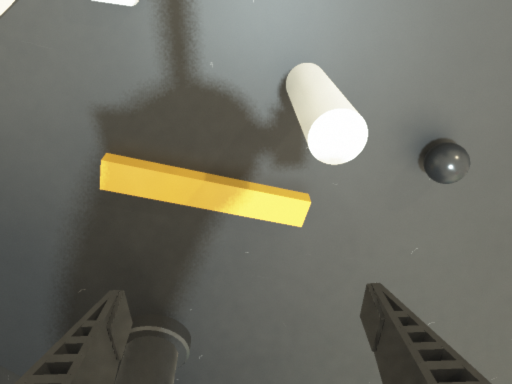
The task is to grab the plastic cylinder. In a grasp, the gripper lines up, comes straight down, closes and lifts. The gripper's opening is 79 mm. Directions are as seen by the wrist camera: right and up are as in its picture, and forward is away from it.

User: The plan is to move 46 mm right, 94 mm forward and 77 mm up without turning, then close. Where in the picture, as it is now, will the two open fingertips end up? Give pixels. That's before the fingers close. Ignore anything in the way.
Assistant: [262, 126] and [393, 124]

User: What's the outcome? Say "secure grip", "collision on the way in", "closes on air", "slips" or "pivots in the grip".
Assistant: secure grip

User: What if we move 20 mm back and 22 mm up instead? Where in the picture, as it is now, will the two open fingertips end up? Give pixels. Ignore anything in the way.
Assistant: [103, 249] and [383, 242]

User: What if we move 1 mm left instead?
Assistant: [126, 306] and [360, 299]

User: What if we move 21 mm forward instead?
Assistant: [147, 289] and [346, 283]

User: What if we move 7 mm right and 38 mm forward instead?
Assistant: [174, 279] and [352, 274]

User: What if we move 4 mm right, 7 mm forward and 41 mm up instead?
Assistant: [148, 183] and [369, 179]

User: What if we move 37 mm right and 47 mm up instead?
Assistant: [240, 167] and [472, 163]

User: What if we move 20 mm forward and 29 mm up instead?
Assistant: [146, 216] and [348, 212]

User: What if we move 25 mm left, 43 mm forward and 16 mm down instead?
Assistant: [107, 312] and [281, 306]
